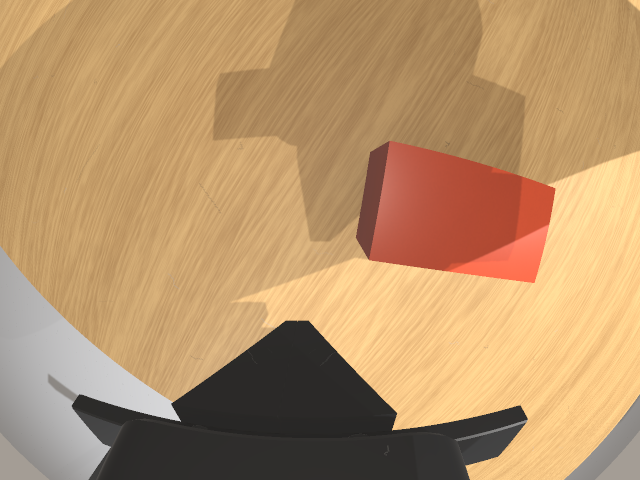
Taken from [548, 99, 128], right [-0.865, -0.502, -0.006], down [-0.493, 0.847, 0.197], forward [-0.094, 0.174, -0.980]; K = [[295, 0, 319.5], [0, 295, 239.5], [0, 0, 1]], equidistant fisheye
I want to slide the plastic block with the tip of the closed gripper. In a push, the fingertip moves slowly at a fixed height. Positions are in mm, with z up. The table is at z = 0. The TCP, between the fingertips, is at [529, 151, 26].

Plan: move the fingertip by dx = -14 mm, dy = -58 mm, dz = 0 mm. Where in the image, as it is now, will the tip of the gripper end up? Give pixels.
[412, 214]

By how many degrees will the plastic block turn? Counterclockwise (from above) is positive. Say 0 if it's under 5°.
-24

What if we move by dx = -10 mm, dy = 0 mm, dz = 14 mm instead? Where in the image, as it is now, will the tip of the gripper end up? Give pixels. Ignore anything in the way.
[320, 357]

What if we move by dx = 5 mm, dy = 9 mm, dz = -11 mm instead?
[279, 323]

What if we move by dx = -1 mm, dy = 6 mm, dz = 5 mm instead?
[292, 344]
